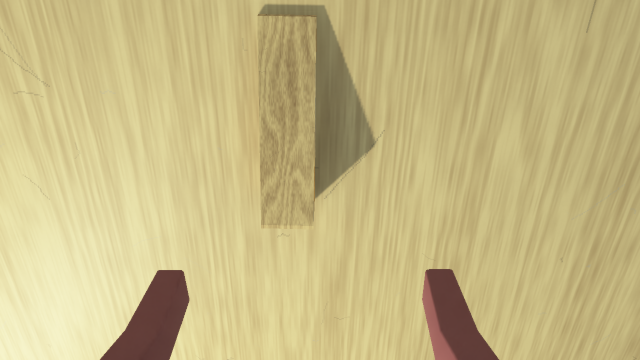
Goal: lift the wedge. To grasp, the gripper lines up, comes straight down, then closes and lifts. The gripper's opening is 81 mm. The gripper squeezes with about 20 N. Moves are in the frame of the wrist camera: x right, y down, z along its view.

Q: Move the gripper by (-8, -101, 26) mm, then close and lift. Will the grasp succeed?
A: No.
